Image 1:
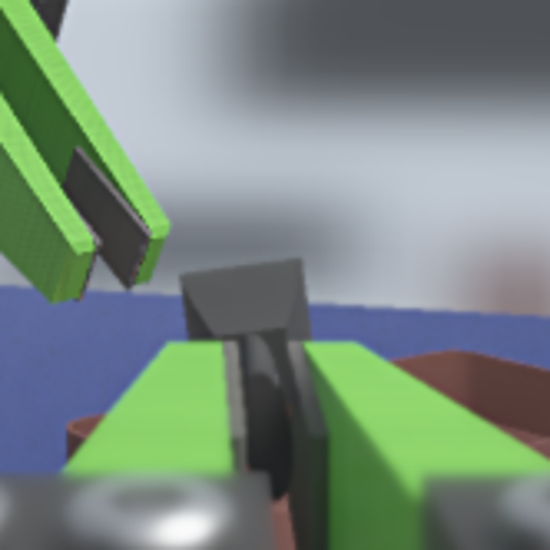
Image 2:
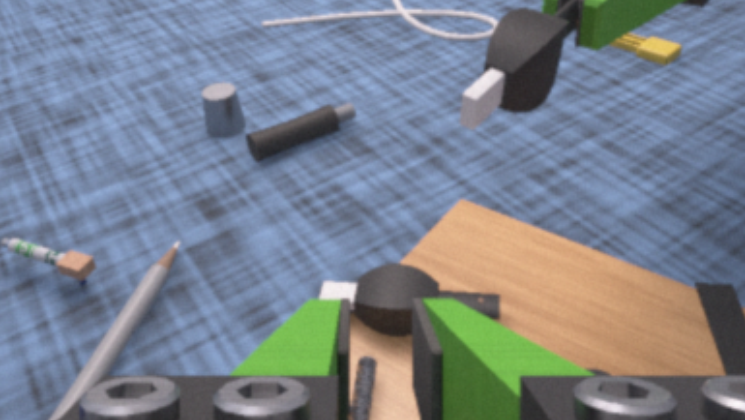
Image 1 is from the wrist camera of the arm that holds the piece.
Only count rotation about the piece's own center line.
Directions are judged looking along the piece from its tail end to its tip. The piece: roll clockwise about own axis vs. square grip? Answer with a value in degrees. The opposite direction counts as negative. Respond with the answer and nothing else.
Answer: -8
